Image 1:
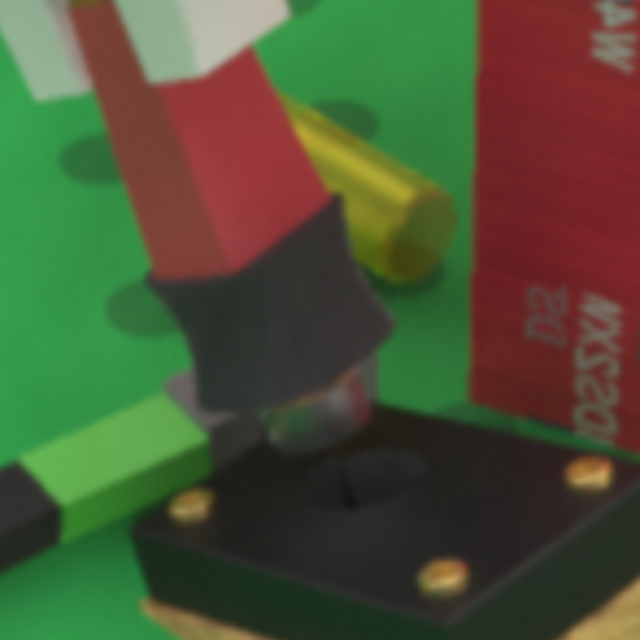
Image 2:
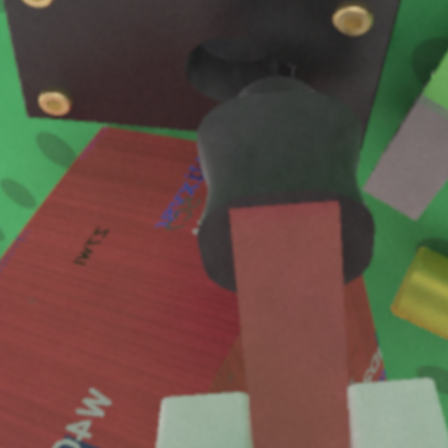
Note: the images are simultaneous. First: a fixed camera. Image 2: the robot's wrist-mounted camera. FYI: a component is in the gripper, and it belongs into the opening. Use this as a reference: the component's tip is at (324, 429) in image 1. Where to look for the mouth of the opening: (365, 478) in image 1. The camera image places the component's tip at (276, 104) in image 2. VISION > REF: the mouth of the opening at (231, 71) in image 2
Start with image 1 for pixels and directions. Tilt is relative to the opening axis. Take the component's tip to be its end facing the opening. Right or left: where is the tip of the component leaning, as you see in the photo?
right
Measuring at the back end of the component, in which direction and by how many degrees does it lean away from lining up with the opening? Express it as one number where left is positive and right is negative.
+6°
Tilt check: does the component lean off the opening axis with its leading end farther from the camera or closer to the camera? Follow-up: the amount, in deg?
Closer, 5 deg
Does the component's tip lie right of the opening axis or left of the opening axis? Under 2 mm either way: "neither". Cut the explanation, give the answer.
Left
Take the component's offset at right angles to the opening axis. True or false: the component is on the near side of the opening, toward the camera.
False
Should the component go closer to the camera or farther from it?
Closer
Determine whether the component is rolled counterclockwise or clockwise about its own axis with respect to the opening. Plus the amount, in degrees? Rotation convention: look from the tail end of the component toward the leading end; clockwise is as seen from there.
Counterclockwise, 8 deg
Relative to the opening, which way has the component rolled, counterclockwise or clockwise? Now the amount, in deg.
Counterclockwise, 8 deg
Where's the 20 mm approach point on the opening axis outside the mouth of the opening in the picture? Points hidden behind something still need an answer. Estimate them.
(315, 312)
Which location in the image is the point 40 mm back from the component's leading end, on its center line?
(185, 100)
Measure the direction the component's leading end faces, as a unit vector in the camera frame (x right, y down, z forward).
[0.38, 0.91, 0.17]
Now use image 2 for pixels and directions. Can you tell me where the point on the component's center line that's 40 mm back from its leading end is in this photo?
(296, 375)
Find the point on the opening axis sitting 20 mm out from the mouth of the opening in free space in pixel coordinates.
(214, 188)
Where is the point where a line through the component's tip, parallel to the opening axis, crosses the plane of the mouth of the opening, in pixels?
(278, 83)
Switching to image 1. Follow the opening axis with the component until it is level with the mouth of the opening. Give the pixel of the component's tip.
(334, 462)
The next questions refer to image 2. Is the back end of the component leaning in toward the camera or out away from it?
toward
